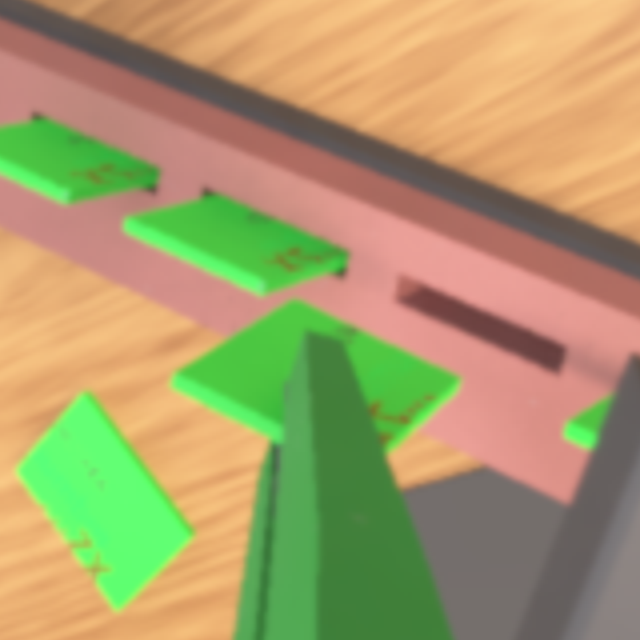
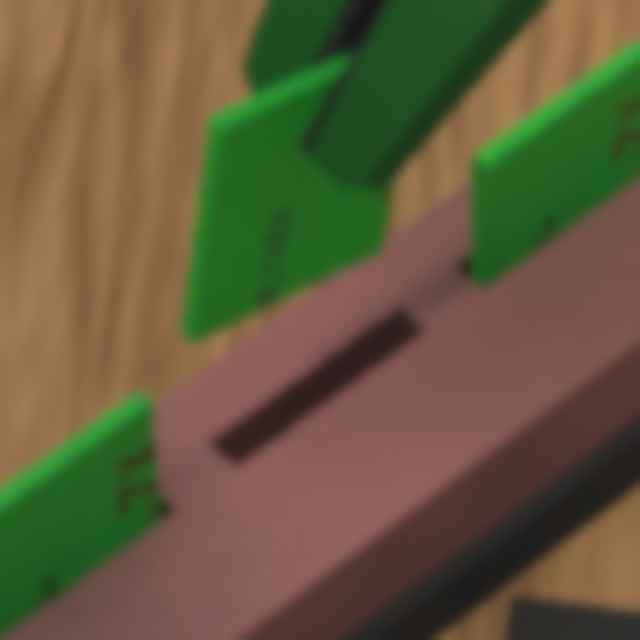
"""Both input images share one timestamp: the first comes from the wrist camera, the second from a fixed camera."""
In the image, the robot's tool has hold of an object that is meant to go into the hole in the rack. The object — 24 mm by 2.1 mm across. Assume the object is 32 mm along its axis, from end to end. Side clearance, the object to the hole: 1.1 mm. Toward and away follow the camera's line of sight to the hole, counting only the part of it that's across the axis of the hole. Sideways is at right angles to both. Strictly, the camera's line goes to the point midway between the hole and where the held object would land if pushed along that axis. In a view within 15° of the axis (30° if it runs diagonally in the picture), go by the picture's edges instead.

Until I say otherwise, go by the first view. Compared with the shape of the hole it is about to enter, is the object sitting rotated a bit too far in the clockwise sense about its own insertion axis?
Yes
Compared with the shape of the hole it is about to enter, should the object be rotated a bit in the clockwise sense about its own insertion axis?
No
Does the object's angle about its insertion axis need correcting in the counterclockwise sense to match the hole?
Yes.
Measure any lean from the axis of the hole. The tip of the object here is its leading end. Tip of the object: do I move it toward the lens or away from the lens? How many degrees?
Toward the lens, 6°
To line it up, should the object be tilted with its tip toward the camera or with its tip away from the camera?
Tilt it 6° with its tip toward the camera.
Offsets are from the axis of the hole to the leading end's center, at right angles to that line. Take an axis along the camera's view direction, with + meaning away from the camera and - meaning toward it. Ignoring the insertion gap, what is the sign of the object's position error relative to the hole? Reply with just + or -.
+
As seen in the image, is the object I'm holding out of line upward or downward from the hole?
upward
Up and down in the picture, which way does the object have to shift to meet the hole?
Down
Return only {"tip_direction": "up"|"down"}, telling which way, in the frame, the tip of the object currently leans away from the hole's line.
{"tip_direction": "up"}
